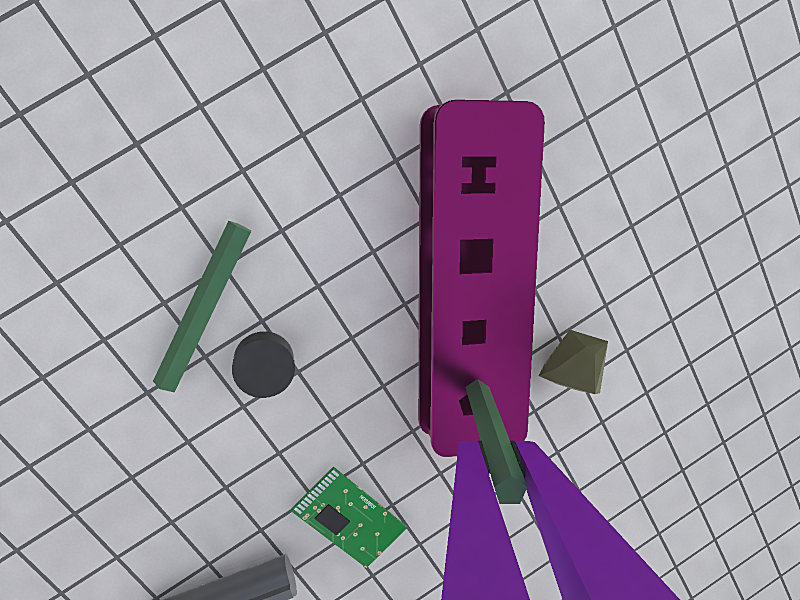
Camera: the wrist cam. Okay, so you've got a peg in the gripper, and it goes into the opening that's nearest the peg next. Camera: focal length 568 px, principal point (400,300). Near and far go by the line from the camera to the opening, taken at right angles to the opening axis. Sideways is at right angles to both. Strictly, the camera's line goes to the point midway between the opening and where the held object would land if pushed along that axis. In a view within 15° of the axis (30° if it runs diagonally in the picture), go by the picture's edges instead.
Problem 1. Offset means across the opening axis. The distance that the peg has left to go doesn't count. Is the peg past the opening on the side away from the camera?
No
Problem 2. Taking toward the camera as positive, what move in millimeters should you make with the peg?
-4.9 mm
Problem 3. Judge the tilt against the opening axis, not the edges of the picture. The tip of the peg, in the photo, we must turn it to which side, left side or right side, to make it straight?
left
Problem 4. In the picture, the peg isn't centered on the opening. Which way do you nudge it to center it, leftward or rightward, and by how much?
Leftward, 4.8 mm
